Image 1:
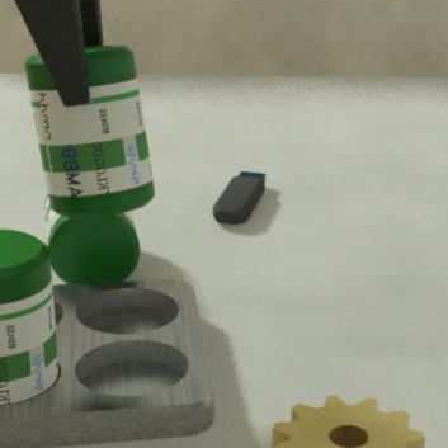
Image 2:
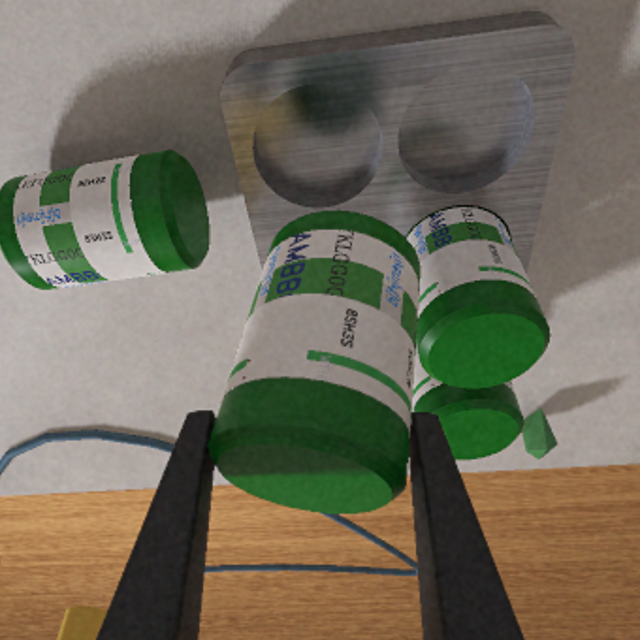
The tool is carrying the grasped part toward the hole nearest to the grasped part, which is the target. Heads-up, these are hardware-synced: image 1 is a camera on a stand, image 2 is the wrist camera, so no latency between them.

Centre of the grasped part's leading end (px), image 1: (104, 206)
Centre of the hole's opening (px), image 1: (128, 310)
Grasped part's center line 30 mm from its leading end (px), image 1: (88, 111)
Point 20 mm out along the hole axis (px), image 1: (126, 255)
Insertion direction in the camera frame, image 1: [-0.08, 0.91, 0.42]
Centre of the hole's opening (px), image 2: (317, 151)
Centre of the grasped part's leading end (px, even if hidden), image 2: (344, 263)
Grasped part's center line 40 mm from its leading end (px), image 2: (312, 435)
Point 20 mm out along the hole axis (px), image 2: (317, 192)
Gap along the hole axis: 39.4 mm
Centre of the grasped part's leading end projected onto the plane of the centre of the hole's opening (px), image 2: (338, 170)
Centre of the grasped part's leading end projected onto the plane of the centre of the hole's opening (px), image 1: (109, 318)

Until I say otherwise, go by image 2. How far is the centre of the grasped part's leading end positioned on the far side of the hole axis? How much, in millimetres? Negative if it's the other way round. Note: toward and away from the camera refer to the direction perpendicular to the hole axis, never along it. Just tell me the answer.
5.7

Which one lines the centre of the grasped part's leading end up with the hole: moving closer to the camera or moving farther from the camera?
Closer

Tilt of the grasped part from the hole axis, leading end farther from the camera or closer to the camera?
Closer
